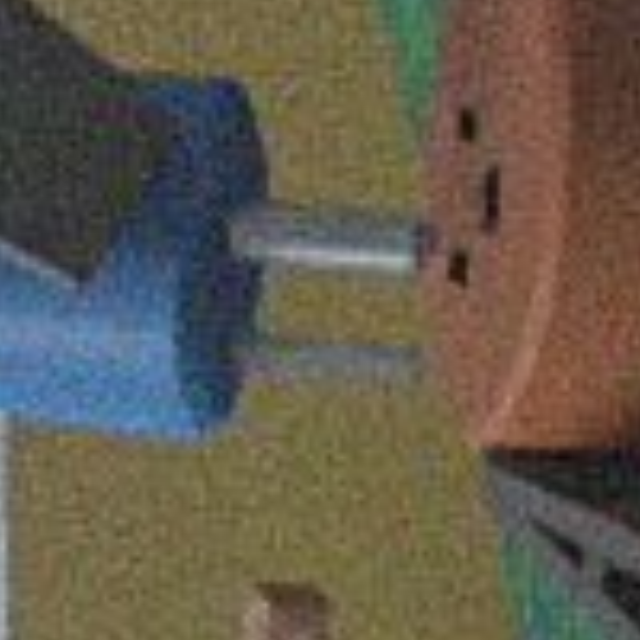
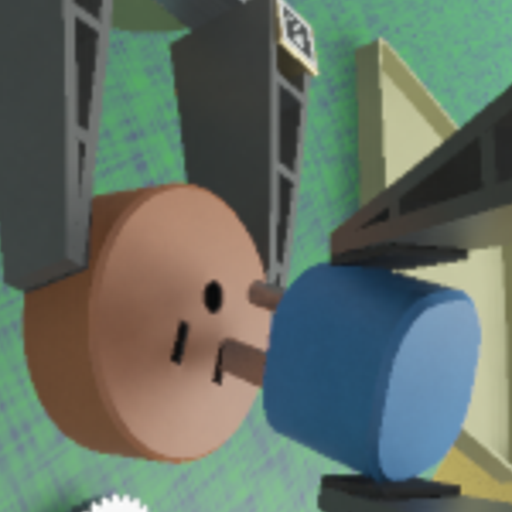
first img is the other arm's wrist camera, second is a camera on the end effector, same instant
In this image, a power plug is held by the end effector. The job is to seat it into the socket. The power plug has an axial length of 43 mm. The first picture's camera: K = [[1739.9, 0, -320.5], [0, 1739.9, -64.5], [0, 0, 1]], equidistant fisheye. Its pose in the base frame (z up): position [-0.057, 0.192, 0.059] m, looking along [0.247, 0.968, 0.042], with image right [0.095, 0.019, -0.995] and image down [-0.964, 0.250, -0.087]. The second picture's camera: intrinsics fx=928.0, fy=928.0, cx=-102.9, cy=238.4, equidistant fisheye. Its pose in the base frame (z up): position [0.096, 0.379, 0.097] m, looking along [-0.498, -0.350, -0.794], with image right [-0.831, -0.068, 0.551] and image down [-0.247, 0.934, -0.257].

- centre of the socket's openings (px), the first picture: [475, 197]
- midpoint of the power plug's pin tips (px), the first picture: [425, 275]
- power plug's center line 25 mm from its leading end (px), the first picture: [147, 252]
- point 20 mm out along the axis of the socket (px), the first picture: [253, 190]
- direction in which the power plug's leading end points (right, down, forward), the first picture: [0.86, 0.03, -0.50]
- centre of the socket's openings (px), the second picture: [207, 326]
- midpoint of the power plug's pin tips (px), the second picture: [250, 322]
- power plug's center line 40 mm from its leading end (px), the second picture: [420, 386]
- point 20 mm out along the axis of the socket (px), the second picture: [296, 326]
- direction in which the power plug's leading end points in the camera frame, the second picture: [-0.40, -0.19, 0.90]
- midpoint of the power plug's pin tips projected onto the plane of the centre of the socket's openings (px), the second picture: [230, 322]
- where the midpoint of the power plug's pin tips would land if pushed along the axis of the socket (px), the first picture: [479, 276]

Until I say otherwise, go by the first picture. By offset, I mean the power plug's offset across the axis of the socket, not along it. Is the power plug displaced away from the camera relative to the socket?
No

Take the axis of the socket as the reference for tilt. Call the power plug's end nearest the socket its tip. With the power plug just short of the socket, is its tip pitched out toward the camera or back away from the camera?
Out toward the camera

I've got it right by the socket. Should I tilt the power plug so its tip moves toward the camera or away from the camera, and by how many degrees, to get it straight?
Tip away from the camera, 16.8°

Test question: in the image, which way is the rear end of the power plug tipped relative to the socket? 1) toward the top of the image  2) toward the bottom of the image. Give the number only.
1

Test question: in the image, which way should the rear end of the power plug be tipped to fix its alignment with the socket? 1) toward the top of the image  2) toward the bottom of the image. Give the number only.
2

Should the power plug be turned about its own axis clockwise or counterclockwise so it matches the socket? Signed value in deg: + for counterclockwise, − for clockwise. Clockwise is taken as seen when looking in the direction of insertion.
-27.2
